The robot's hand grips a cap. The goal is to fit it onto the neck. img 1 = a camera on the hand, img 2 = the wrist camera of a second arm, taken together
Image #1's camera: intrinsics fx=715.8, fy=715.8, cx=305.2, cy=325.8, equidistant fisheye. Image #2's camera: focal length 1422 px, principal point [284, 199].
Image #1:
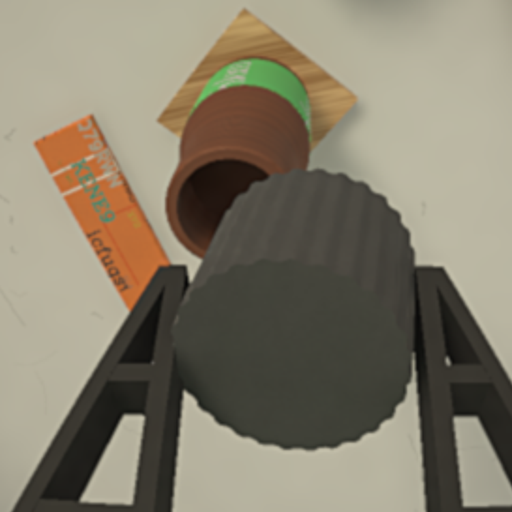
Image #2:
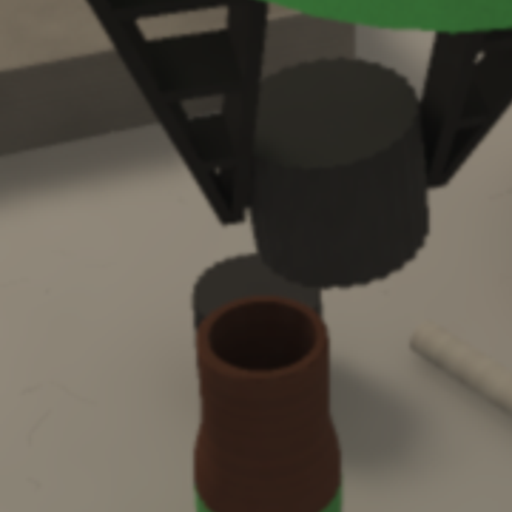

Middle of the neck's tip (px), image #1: [230, 209]
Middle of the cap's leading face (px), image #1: [314, 260]
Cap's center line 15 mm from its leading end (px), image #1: [301, 316]
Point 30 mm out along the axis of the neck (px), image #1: [209, 296]
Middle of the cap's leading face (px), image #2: [341, 229]
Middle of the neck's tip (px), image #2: [262, 335]
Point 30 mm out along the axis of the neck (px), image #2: [257, 196]
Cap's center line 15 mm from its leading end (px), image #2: [332, 161]
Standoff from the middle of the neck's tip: 19.8 mm
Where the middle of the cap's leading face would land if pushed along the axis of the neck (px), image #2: [341, 318]
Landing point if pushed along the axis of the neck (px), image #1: [314, 207]

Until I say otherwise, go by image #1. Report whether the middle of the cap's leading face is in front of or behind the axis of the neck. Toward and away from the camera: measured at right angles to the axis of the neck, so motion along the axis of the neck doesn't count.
In front

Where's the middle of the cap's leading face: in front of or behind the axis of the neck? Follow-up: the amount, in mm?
In front, 2.4 mm

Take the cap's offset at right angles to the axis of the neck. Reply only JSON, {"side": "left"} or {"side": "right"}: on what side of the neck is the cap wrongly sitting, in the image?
{"side": "right"}

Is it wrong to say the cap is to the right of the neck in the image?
No

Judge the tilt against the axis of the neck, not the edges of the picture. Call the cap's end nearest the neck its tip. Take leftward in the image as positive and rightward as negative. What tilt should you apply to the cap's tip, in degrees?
7.1°

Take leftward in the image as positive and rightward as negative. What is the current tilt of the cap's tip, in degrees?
-7.1°

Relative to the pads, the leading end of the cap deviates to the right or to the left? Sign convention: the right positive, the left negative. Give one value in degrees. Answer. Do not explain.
+7.4

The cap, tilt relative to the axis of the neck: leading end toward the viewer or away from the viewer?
Toward

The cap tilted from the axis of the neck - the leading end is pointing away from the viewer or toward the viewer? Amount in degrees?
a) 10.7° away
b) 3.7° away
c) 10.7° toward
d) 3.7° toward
d
